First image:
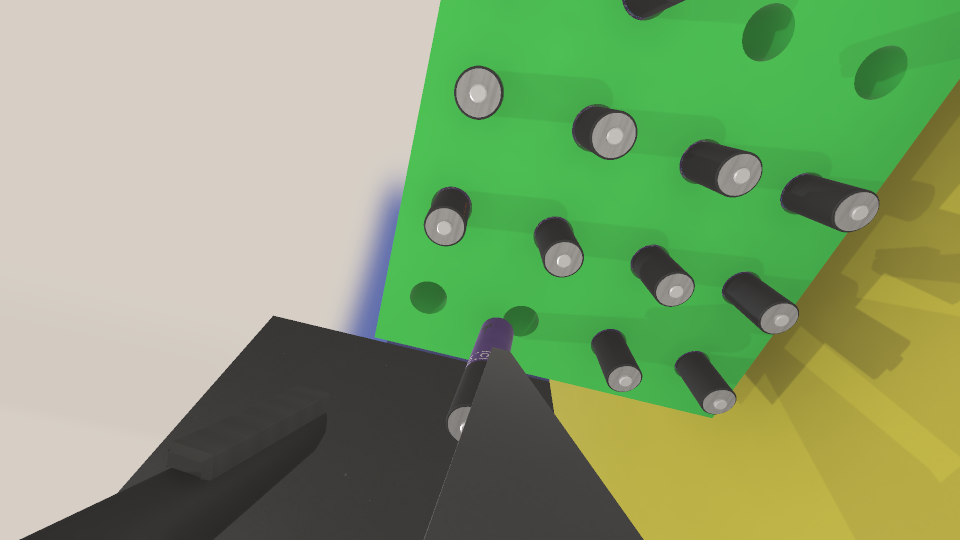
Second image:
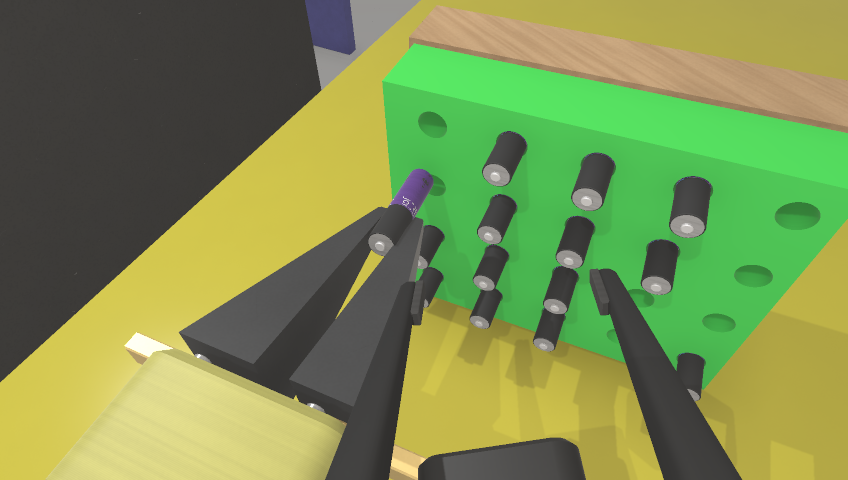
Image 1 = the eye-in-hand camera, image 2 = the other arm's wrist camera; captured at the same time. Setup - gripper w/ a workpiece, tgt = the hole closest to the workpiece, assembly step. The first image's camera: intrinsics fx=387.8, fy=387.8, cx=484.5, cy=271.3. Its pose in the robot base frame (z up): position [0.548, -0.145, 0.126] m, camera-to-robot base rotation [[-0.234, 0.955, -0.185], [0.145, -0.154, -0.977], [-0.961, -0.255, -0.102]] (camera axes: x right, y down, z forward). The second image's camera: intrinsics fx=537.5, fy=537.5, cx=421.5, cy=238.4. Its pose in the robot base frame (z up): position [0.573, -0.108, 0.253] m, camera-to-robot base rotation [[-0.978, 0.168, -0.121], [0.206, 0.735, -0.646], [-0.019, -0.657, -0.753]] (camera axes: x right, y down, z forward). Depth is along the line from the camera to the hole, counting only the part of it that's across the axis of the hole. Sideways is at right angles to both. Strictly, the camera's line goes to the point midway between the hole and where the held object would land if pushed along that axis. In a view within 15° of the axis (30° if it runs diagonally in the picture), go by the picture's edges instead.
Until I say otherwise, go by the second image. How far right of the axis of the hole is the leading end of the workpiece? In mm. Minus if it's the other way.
-5.2
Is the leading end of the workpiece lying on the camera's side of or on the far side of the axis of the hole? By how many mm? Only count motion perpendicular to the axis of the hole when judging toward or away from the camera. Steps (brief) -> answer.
The second image: tip at (421, 179), hole at (432, 185)
The first image: tip at (497, 332), hole at (520, 321)
Let g be the gap along the axis, d the offset away from the second image's camera, and s the offset to the right in the second image
s ≈ -5.2 mm
In the second image it looks 0.4 mm out along the axis: 0.74 g + 0.67 d + 0.01 s = 0.4
In the first image it looks -7.7 mm across the axis (right is positive): 0.68 d + 0.74 s = -7.7
Solving: g = 5.7 mm, d = -5.7 mm
=> 5.7 mm to the camera's side
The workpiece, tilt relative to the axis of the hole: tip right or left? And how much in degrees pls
1° left
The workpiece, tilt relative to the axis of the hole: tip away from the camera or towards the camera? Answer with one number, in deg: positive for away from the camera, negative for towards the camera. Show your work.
If it were straight, the workpiece would be seen about 48° from end-on
It's seen about 37° from end-on
Its tail end leans 48 - 37 = 11° towards the camera, so its tip points away from the camera
=> 11
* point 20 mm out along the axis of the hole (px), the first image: (525, 360)
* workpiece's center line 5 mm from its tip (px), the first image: (495, 339)
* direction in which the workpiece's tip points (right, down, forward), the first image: [0.16, -0.30, 0.94]
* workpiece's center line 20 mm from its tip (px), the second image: (404, 206)
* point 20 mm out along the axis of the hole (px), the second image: (413, 217)
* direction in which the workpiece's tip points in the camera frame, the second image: [0.32, -0.59, 0.74]
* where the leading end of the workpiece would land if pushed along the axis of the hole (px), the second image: (427, 170)
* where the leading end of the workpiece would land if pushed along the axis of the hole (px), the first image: (497, 322)
